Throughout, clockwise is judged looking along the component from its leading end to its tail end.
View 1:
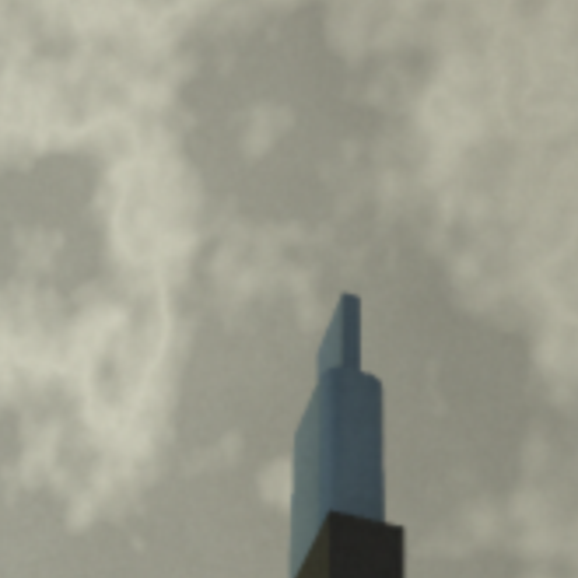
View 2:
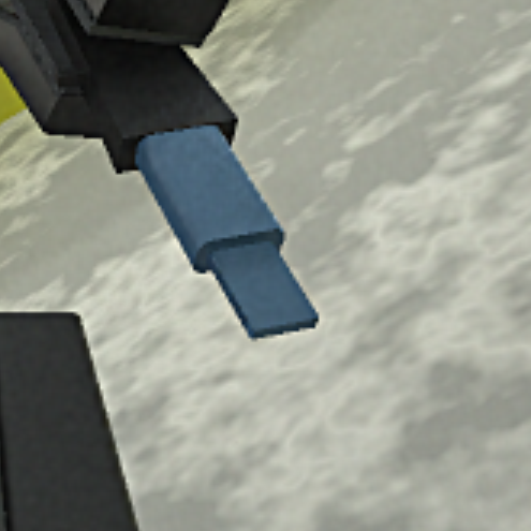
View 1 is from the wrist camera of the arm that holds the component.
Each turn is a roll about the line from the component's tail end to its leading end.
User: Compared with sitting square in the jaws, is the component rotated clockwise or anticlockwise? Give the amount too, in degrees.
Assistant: 18° anticlockwise
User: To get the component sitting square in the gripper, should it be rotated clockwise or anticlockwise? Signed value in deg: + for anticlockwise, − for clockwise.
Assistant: -18
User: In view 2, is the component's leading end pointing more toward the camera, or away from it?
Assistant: Toward
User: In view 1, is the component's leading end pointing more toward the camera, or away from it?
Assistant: Away
